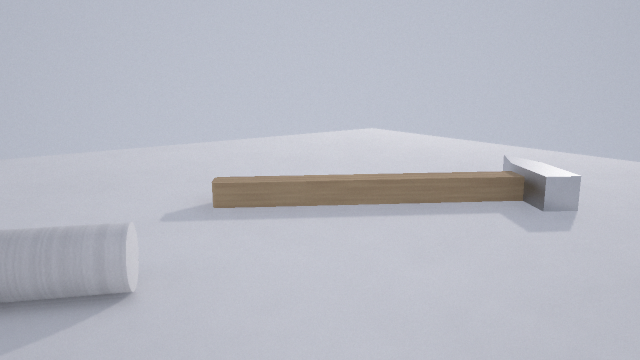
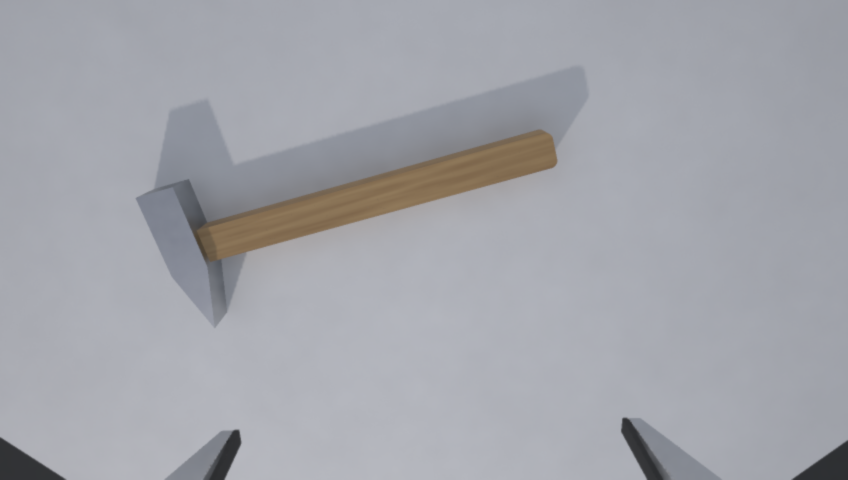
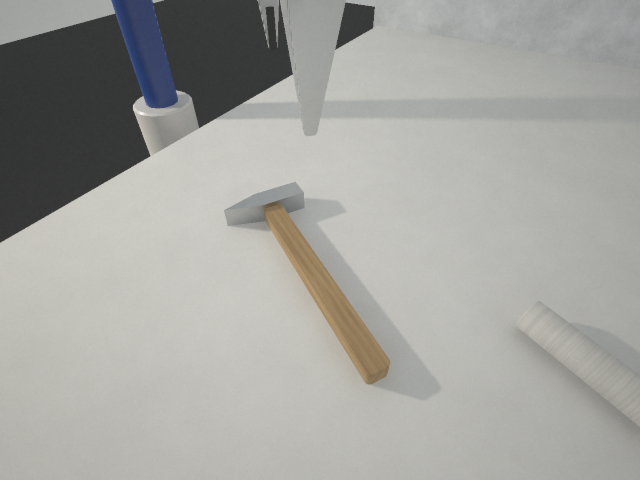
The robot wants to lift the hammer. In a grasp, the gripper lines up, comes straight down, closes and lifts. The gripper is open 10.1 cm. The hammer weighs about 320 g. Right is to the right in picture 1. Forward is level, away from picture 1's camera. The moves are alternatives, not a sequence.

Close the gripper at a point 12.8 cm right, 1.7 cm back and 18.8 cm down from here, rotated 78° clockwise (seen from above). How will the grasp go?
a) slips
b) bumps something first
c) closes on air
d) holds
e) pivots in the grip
d

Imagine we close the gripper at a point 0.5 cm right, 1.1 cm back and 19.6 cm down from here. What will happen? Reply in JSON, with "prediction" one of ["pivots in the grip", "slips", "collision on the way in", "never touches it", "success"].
{"prediction": "collision on the way in"}

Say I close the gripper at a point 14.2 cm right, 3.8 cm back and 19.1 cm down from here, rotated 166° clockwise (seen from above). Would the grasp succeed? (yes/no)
yes

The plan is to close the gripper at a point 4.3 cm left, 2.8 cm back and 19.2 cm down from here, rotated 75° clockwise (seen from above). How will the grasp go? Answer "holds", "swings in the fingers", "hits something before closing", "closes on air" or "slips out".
swings in the fingers

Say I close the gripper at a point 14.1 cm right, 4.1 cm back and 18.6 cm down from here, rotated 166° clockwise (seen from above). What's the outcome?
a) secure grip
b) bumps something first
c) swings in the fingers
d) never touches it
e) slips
a

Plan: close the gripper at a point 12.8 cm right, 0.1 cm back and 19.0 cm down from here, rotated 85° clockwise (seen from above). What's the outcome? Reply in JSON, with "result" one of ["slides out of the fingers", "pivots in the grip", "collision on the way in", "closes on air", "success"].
{"result": "success"}
